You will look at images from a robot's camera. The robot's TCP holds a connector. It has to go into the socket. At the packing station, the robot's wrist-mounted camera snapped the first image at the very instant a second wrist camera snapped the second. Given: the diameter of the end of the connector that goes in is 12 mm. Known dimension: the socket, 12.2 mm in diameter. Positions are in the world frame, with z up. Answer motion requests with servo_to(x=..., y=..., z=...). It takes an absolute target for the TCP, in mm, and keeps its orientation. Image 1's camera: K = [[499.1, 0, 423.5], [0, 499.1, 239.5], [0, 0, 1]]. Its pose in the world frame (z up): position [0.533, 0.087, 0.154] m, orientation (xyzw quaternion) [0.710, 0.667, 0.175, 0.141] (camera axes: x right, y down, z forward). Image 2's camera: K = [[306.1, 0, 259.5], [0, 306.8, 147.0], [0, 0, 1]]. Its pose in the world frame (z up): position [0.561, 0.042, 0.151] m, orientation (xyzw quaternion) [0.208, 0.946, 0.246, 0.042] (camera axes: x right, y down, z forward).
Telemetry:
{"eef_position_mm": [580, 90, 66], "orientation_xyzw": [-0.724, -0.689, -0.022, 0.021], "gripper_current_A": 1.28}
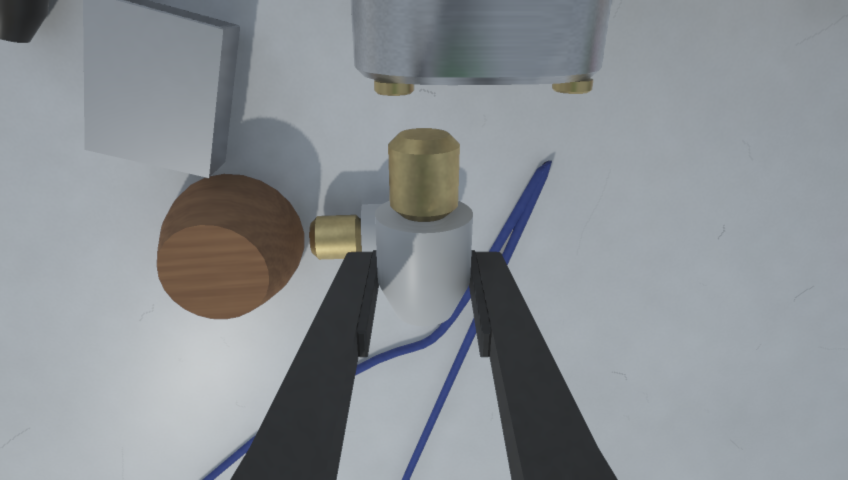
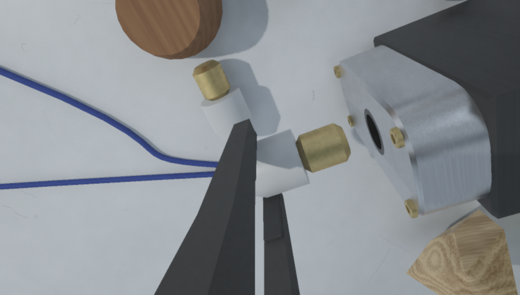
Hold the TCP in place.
servo_to(x=580, y=90, z=66)
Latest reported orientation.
[-0.724, -0.689, -0.022, 0.021]
